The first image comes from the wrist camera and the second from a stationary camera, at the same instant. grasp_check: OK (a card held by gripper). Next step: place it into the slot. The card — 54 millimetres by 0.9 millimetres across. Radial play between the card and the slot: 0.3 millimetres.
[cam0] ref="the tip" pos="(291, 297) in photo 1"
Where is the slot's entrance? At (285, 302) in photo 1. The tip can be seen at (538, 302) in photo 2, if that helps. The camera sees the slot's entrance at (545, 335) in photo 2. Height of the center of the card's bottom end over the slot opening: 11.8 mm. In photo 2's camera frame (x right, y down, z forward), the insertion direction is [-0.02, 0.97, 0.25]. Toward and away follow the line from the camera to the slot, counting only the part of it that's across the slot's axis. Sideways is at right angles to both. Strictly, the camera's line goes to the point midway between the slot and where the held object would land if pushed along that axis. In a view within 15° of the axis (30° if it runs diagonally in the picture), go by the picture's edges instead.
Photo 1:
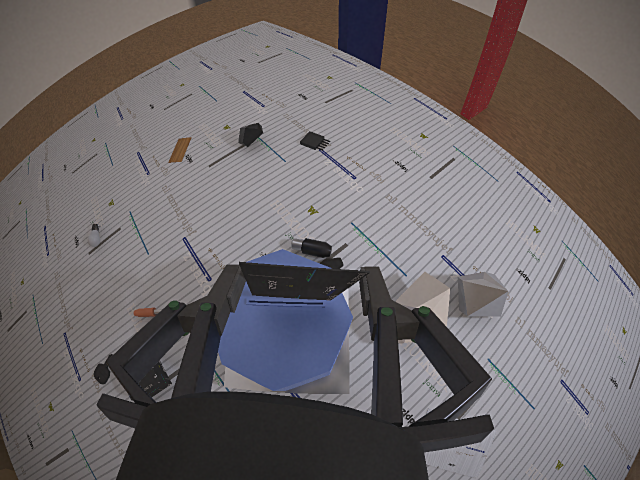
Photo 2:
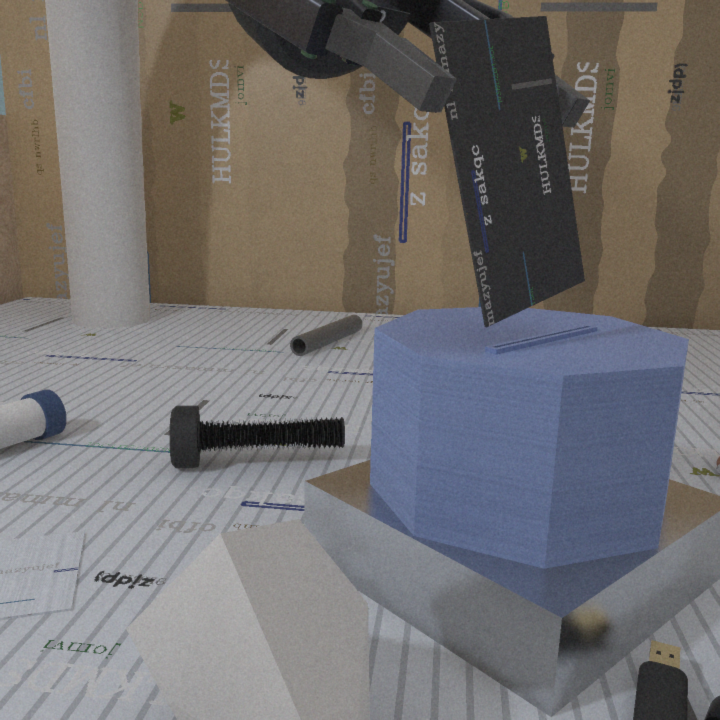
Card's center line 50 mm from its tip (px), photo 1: (298, 284)
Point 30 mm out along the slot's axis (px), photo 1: (279, 288)
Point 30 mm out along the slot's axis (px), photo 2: (553, 244)
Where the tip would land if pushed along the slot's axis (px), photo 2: (535, 338)
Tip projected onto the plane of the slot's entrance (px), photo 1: (293, 302)

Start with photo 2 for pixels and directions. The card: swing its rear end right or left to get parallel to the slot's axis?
Right

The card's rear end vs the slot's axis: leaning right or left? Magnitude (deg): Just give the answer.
Left, 13°

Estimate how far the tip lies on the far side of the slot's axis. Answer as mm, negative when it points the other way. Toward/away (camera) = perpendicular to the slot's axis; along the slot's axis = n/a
-5

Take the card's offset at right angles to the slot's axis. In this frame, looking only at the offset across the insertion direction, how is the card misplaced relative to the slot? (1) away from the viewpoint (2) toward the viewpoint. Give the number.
2

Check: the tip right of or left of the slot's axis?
Left

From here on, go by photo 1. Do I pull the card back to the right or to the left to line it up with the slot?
left

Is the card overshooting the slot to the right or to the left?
right
